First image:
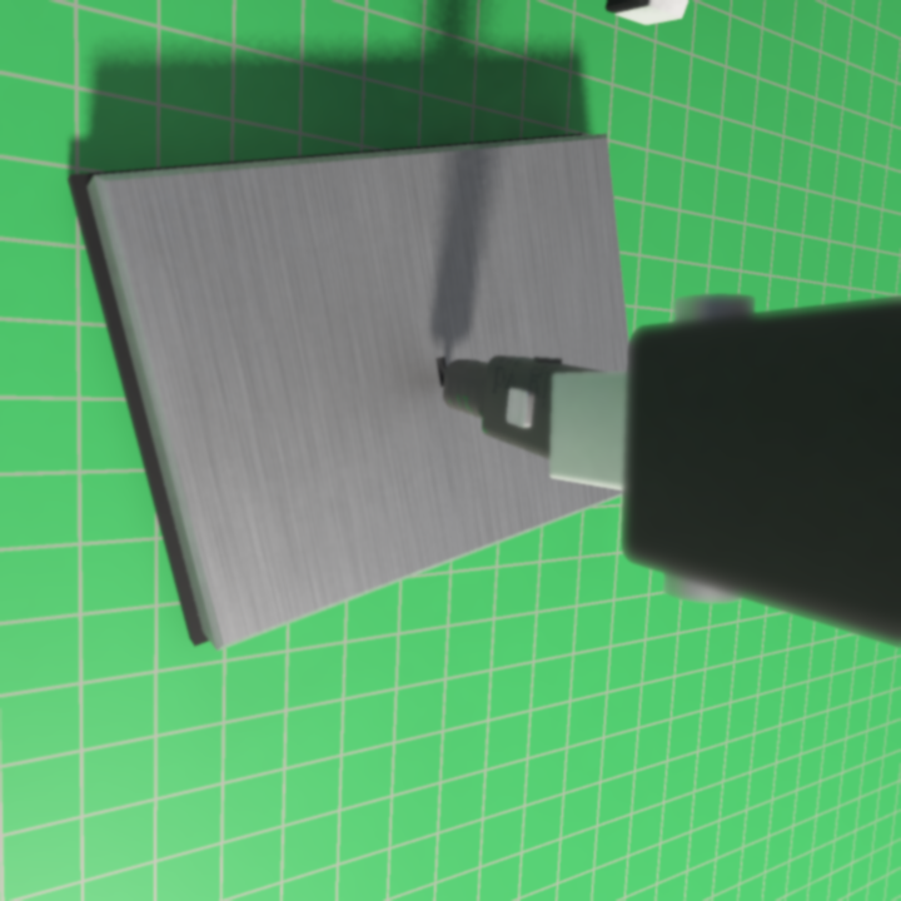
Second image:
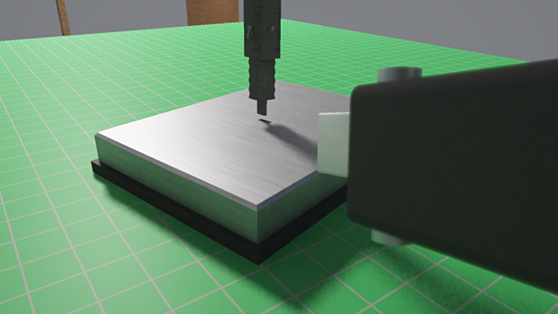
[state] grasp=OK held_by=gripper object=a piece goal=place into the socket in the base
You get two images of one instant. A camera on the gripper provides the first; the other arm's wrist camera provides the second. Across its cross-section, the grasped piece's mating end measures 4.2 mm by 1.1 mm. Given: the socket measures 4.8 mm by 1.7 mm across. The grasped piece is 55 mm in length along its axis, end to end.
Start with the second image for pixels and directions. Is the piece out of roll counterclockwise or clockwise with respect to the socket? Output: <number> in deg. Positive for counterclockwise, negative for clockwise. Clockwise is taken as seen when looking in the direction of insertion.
-14
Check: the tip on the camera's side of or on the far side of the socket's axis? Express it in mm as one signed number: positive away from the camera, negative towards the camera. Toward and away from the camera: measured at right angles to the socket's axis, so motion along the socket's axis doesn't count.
0.9
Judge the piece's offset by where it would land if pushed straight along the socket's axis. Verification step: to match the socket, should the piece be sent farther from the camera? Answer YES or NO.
NO
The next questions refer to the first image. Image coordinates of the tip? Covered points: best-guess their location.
(449, 380)
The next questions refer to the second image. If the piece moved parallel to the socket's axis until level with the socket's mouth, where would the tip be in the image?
(261, 120)
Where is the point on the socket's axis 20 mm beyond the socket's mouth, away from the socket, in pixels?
(264, 59)
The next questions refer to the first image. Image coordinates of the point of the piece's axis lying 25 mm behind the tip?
(533, 403)
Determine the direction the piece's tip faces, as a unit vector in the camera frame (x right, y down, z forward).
[-0.45, -0.21, 0.87]
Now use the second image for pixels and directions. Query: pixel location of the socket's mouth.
(264, 121)
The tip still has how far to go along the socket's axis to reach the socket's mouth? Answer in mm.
1.9 mm
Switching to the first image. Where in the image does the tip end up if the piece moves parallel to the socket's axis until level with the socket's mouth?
(443, 379)
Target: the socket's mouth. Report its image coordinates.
(442, 371)
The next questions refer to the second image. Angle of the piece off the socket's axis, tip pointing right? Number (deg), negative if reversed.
0
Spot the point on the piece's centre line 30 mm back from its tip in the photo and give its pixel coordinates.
(262, 18)
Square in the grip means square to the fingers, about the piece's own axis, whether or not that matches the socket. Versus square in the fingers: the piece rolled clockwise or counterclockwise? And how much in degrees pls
0°
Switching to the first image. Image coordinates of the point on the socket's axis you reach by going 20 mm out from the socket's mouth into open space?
(513, 376)
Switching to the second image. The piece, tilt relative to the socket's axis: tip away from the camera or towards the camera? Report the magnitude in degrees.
Towards, 6°
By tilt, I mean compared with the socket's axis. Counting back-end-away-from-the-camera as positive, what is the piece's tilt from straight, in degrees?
6 degrees
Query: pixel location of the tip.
(261, 114)
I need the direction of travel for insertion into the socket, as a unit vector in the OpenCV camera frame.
[-0.01, 0.91, 0.42]
